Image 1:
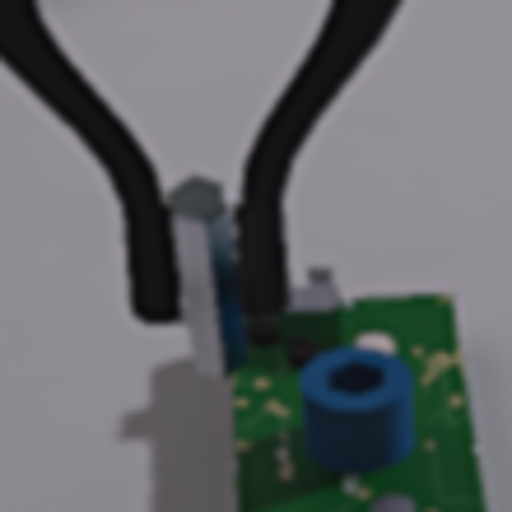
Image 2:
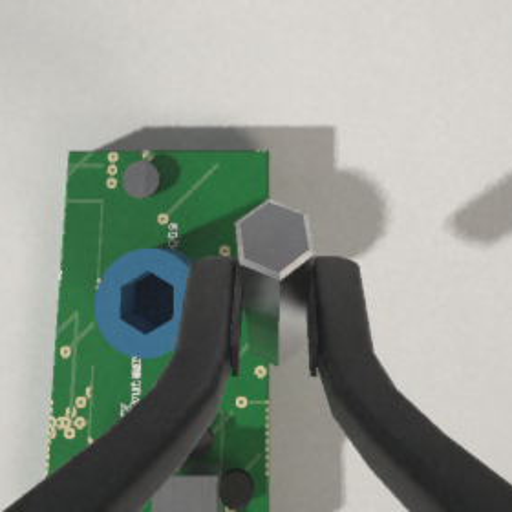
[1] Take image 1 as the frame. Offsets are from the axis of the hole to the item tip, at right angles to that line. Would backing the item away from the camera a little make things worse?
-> Yes
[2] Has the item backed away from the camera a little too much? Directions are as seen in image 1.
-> Yes
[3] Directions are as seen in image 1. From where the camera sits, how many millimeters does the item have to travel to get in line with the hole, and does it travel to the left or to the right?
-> 21.4 mm, to the right
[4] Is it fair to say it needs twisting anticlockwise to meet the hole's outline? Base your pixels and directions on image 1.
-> No
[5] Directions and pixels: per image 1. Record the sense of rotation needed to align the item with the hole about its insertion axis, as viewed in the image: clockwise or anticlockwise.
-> clockwise
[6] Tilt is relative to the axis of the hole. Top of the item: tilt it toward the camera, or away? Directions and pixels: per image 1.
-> Away
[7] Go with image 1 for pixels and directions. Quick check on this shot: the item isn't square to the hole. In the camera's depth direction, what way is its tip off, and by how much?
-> Away from the camera, 21°
